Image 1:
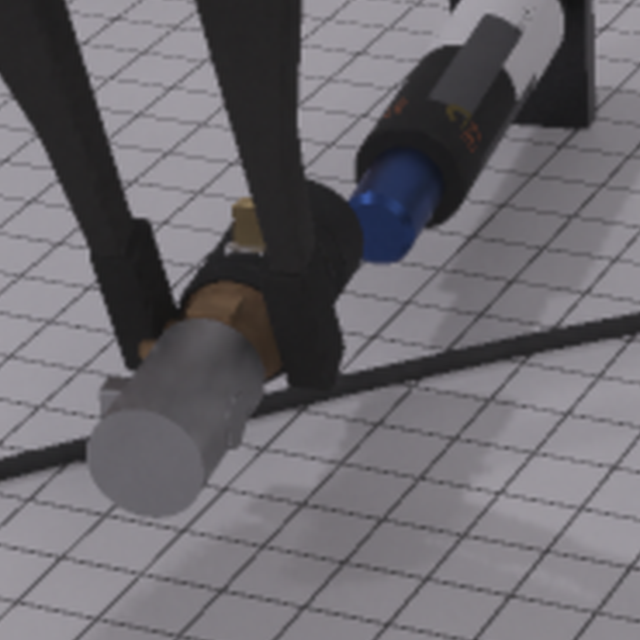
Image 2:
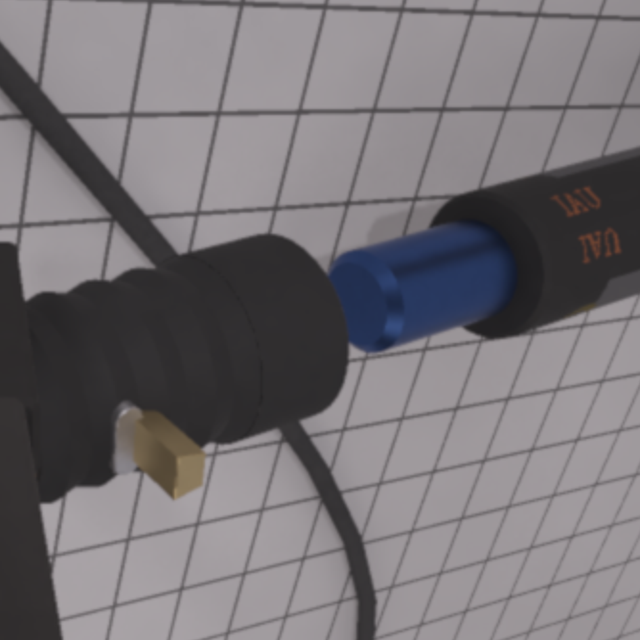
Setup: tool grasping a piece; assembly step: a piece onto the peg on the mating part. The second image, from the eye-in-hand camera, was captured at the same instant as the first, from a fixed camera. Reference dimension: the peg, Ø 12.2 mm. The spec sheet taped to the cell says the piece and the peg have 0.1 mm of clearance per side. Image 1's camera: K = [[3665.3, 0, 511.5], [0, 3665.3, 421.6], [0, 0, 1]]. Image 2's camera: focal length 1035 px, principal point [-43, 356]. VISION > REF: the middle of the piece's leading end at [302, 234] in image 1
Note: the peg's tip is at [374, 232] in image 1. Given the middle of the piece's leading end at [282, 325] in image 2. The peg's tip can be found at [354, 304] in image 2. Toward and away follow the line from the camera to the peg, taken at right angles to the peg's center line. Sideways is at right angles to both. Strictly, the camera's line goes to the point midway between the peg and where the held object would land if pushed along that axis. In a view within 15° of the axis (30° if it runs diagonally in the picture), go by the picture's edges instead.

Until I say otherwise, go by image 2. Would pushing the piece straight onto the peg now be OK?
No. Shift the piece 9.2 mm further from the camera. Then slide it straight on.
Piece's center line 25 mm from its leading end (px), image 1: [250, 310]
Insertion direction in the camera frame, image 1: [0.25, -0.47, 0.85]
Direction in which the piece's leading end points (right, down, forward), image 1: [0.25, -0.47, 0.85]
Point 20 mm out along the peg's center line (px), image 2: [209, 347]
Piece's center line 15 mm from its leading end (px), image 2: [155, 363]
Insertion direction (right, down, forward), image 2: [0.91, -0.25, 0.34]
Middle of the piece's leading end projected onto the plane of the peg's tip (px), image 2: [412, 286]
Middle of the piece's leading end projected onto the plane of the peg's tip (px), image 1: [336, 185]
